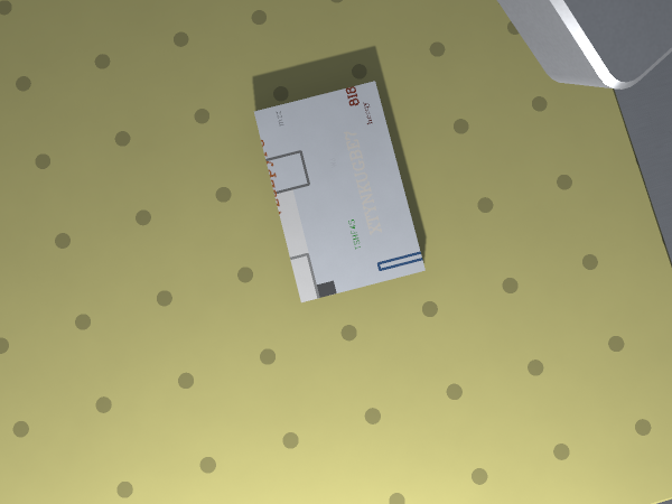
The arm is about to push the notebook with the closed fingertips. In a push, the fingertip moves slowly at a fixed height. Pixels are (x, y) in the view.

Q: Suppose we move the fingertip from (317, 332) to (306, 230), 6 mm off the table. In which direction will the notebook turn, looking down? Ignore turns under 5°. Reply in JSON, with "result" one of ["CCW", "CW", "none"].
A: {"result": "CW"}
